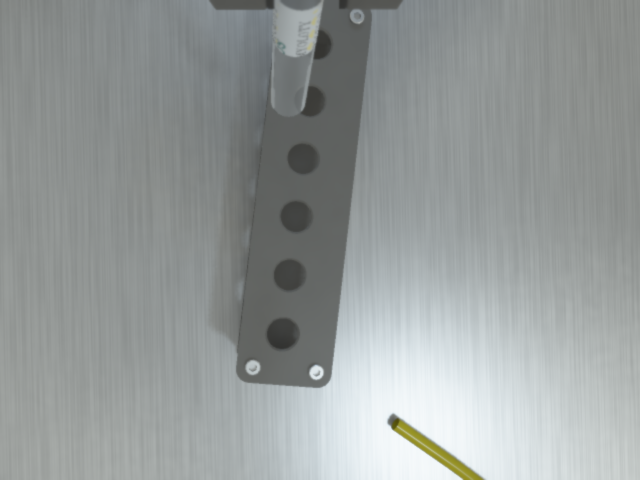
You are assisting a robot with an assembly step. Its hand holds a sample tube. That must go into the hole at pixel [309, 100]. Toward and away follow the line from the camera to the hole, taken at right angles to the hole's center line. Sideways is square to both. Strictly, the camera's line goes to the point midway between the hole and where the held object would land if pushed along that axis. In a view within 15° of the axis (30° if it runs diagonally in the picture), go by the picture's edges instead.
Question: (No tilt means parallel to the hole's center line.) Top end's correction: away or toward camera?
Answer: toward
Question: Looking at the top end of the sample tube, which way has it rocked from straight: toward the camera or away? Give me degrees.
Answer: Away from the camera, 9°
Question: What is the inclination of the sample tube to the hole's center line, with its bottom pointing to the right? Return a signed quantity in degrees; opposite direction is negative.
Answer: 6
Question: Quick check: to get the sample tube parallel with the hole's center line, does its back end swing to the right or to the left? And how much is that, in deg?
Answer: 6° right
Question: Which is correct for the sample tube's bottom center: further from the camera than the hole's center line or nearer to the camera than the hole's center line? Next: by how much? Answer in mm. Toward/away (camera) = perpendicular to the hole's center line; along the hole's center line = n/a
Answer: 13.5 mm nearer
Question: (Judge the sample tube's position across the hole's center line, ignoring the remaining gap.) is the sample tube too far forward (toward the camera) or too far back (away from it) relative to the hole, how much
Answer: too far forward, 13.5 mm
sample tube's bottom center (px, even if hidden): [288, 102]
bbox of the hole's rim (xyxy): [294, 85, 325, 115]
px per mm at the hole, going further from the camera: 2.9
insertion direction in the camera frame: [-0.15, 0.01, 0.99]
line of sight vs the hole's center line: 17°
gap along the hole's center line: 34.1 mm
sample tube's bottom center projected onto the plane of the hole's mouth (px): [279, 130]
